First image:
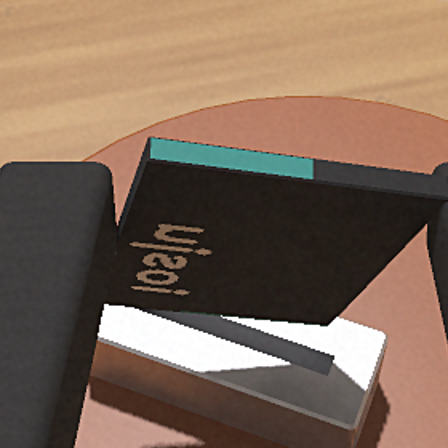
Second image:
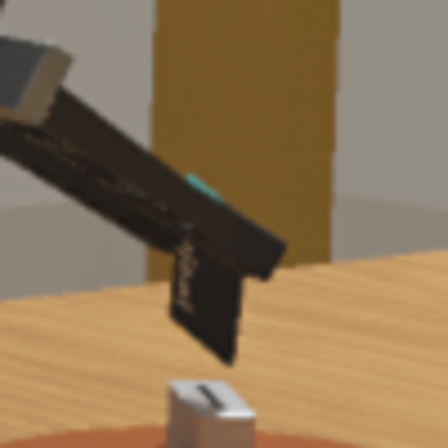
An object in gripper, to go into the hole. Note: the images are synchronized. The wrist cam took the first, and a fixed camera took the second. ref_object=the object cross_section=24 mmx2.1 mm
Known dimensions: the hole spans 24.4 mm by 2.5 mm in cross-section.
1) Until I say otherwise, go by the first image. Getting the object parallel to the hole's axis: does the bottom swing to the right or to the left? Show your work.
Bottom at (214, 306)
30 mm back along its center line: (296, 179)
If it were straight, that would be at (197, 147)
The difference has a component of 95.8 px to the right
At about 12.83 px/mm, that's 95.8 / 12.83 = 7.5 mm
Its upper end leans asin(7.5 / 30) = 14° that way, so its bottom points to the left
=> right
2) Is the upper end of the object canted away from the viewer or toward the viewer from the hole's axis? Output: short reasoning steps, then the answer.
Bottom at (214, 306)
30 mm back along its center line: (296, 179)
If it were straight, that would be at (197, 147)
The difference has a component of 34.0 px toward the viewer
At about 10.96 px/mm, that's 34.0 / 10.96 = 3.1 mm
Its upper end leans asin(3.1 / 30) = 6° that way, so its bottom points away from the viewer
=> toward
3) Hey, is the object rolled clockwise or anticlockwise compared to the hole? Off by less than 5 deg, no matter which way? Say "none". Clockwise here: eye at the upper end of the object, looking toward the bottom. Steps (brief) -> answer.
Across its bottom, its midline runs from (95, 294) to (327, 317)
Matched to the hole, that would run from (106, 256) to (320, 356)
So it's rolled about 21° anticlockwise
=> anticlockwise
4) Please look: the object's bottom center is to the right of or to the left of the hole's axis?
left
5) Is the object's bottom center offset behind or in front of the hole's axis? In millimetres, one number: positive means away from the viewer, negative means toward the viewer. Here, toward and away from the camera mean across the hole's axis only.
-2.3
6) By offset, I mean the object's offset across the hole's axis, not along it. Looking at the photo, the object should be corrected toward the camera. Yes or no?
No
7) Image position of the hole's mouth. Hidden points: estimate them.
(227, 329)
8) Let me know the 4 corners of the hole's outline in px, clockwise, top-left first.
(131, 285), (335, 355), (327, 376), (122, 304)
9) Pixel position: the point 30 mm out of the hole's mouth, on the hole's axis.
(215, 194)
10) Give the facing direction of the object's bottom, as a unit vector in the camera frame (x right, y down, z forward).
[-0.26, 0.38, 0.89]
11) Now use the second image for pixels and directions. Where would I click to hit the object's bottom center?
(200, 341)
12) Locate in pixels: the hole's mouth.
(211, 397)
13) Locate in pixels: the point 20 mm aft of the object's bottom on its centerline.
(210, 252)
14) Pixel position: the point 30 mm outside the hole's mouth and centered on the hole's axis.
(216, 252)
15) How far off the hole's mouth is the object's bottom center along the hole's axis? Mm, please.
11.6 mm
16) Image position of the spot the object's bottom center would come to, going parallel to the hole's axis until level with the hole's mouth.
(198, 397)
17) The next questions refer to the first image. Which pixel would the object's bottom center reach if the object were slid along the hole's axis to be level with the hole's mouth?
(219, 350)
